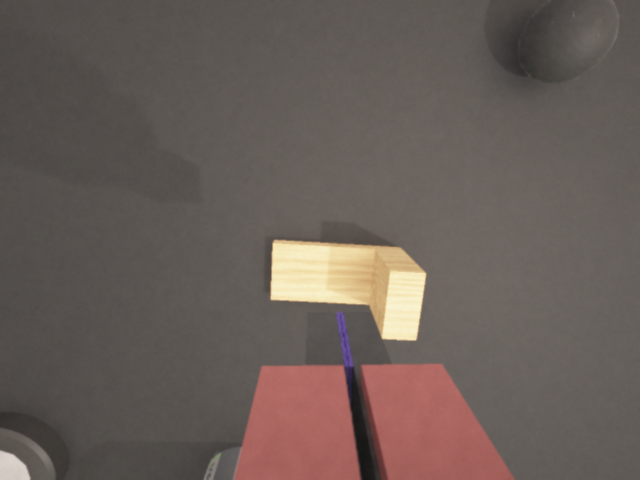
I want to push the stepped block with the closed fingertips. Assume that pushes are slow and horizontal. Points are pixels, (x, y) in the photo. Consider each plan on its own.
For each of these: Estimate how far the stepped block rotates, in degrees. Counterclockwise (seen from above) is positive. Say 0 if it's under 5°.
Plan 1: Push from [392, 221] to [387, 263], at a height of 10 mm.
-19
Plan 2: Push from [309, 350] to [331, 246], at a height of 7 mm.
-60
